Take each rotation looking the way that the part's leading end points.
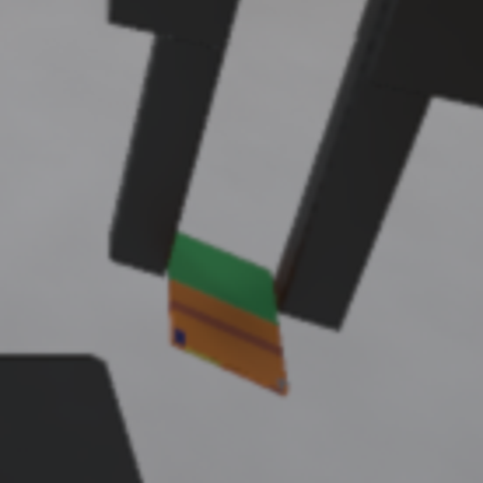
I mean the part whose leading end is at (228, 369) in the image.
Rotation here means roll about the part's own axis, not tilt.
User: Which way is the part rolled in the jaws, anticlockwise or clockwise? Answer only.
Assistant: anticlockwise

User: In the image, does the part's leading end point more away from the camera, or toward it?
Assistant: toward
